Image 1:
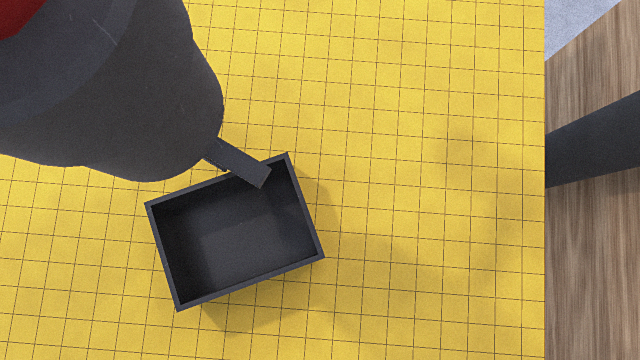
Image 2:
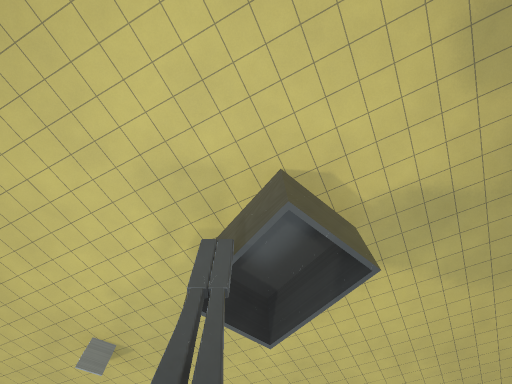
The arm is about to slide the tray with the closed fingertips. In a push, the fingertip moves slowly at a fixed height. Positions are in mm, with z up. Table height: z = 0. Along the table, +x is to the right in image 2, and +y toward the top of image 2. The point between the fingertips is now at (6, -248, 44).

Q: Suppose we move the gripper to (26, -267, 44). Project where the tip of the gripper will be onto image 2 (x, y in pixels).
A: (249, 265)

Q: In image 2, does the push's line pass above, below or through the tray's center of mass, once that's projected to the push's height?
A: Through it

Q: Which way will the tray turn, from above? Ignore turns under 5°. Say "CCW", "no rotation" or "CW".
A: no rotation

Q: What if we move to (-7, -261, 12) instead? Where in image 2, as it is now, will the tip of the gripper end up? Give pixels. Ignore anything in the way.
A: (207, 230)

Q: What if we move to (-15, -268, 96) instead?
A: (163, 346)
